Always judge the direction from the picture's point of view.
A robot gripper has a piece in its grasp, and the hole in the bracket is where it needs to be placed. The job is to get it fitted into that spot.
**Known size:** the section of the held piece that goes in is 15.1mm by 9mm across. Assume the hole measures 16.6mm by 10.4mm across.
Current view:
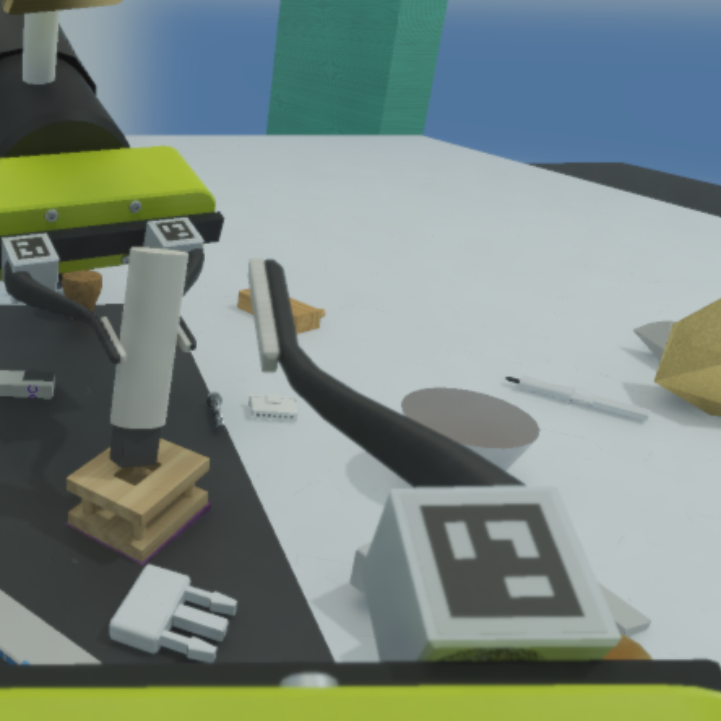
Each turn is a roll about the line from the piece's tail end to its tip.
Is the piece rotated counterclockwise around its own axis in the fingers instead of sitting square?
yes
